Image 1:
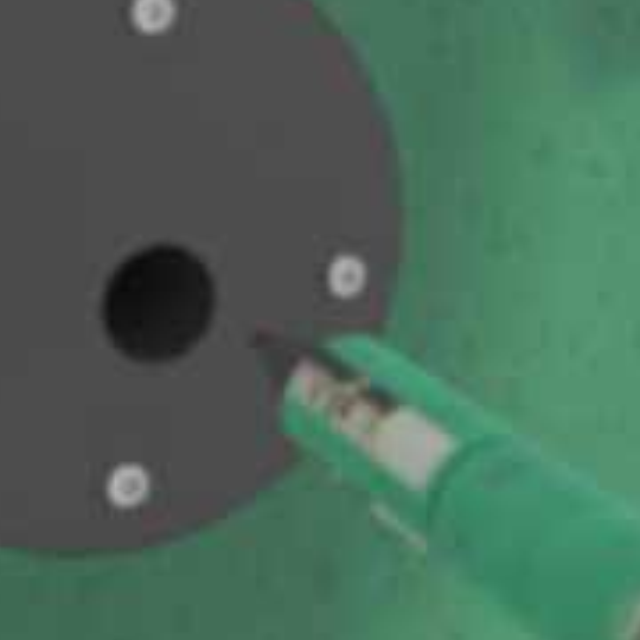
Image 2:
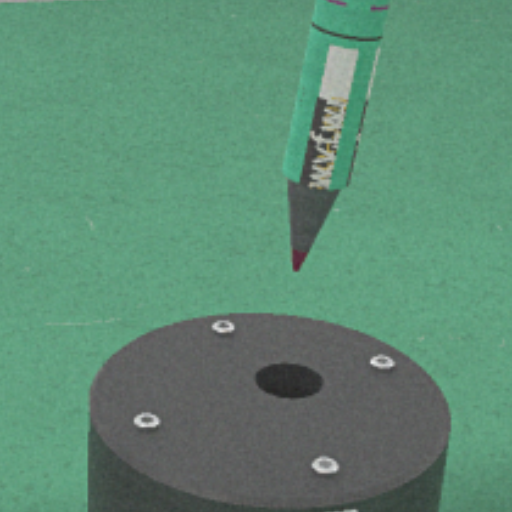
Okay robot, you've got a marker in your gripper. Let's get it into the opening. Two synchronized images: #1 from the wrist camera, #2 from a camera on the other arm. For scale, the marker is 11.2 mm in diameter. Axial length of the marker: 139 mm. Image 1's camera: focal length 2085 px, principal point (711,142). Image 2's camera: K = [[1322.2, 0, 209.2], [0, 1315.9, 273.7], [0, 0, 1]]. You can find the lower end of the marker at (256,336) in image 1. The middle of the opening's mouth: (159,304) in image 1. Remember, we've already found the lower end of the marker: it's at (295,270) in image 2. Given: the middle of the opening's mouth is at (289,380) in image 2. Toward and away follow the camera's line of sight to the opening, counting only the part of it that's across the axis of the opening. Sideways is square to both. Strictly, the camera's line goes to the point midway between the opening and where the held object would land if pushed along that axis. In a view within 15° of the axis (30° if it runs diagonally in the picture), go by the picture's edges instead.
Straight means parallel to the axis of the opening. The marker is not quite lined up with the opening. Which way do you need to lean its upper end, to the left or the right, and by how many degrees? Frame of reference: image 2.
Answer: To the left, 7°

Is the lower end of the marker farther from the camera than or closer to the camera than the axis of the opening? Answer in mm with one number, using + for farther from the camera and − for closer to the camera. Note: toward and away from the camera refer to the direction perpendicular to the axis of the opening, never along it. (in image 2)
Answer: -2

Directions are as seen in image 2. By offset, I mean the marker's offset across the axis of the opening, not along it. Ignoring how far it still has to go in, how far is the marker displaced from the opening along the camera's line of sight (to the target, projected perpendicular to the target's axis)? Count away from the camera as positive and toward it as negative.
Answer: -2 mm

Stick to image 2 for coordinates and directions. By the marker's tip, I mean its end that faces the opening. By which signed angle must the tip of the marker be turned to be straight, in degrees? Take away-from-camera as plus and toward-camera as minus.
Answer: +2°

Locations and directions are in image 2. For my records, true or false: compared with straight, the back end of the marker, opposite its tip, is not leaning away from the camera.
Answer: False
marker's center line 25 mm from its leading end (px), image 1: (386,429)
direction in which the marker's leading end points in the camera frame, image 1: [-0.59, -0.24, 0.77]
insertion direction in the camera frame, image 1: [-0.64, -0.12, 0.76]
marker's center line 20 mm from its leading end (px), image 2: (319,161)
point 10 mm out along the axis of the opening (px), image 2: (293,331)
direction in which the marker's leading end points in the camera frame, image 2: [-0.16, 0.89, 0.42]
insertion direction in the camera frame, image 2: [-0.04, 0.89, 0.44]
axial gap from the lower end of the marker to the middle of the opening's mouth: 23 mm
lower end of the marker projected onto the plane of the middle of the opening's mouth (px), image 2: (286,385)
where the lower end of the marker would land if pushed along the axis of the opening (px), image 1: (148,291)
